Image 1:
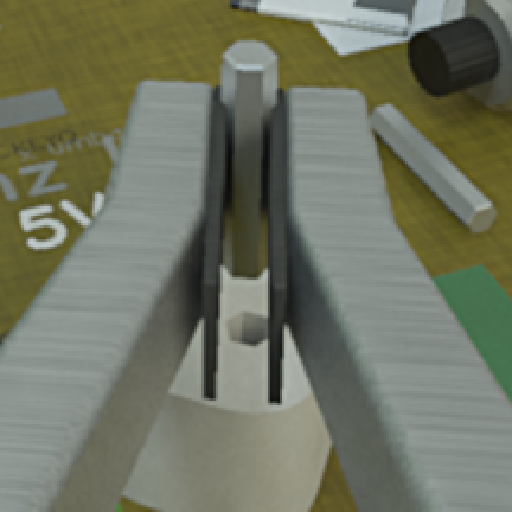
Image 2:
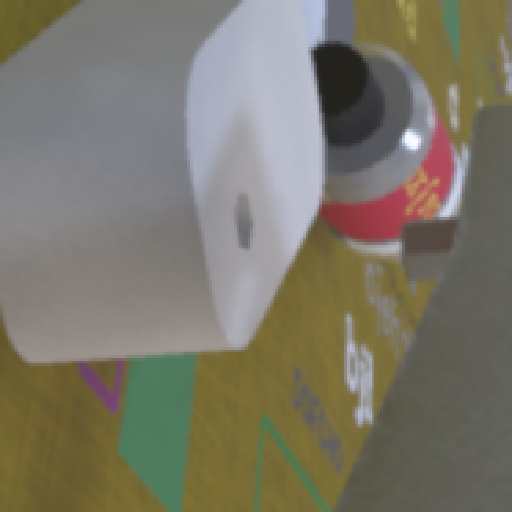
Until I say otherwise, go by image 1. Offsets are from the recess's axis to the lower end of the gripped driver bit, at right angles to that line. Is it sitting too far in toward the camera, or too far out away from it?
Too far in toward the camera
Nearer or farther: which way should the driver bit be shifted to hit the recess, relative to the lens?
Farther
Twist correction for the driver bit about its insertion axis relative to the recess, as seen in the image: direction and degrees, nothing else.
clockwise 15°
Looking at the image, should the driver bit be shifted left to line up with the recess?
No
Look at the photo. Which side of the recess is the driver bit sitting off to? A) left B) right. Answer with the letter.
A
